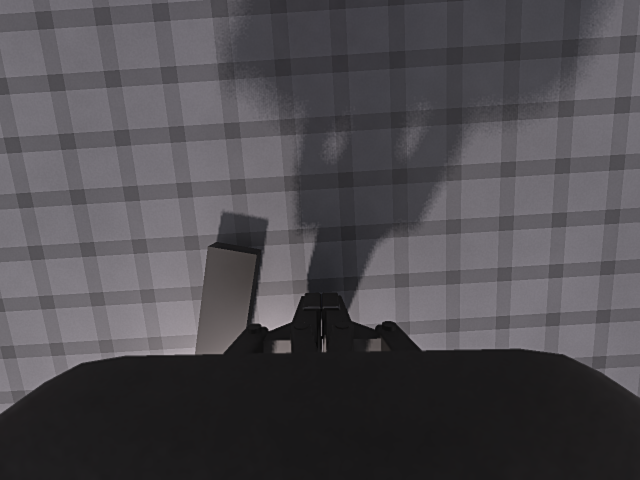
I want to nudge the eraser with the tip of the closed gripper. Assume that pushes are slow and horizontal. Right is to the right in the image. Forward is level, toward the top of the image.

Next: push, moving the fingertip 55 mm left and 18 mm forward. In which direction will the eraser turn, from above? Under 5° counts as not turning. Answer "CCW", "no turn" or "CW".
CCW
